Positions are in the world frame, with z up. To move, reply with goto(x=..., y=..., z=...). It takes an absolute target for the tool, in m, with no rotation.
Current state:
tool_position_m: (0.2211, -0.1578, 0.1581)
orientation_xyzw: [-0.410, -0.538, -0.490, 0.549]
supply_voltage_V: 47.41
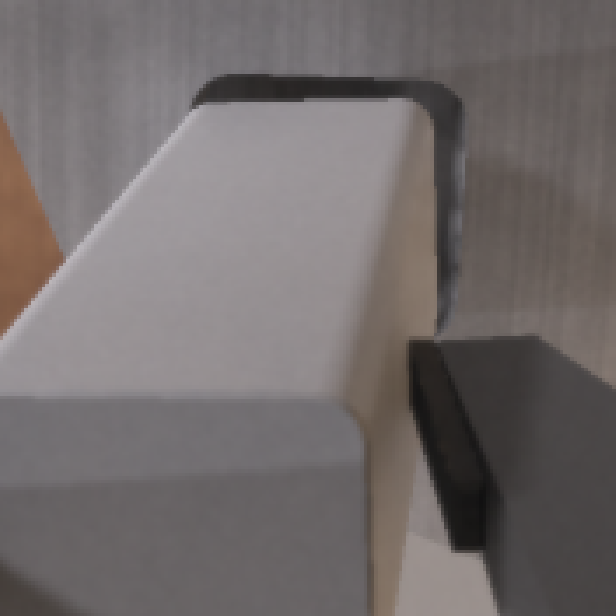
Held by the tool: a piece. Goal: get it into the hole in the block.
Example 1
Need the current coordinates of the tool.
(0.2211, -0.1578, 0.1581)
